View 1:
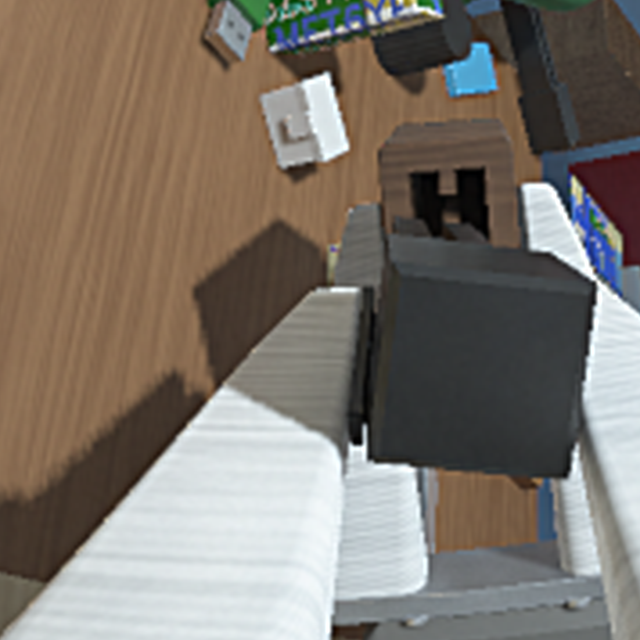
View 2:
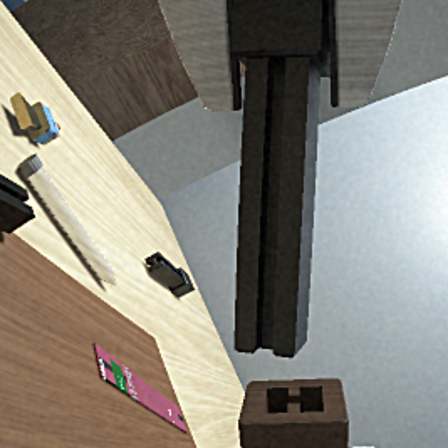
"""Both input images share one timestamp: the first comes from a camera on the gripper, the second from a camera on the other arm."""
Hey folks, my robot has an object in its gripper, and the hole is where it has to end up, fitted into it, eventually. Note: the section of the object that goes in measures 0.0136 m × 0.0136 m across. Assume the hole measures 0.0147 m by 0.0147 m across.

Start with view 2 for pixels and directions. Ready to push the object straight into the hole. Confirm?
Not yet. Swing the object's rear end 5.8° to the left and 4.2° nearer to the camera, pivoting on its tip. Roll it 11.7° anticlockwise, as seen from its rear end. Move the object 4.5 mm to the right and 6.0 mm further from the camera. Then guide it straight in.
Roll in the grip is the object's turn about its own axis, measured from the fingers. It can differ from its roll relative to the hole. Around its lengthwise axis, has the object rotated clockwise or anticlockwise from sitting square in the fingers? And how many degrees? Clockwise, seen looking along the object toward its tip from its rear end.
Clockwise, 9.3°
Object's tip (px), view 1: (427, 257)
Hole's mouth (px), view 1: (449, 207)
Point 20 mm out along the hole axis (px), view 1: (447, 225)
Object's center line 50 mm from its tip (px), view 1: (448, 303)
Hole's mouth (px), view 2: (293, 399)
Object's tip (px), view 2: (271, 348)
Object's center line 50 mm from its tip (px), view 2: (282, 125)
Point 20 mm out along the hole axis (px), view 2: (289, 323)
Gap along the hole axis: 16.1 mm
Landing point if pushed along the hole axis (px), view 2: (275, 411)
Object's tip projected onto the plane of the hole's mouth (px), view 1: (430, 240)
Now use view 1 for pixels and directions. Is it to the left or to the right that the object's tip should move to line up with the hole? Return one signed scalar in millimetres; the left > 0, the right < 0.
-3.7
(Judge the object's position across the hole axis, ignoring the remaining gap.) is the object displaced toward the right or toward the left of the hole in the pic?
toward the left
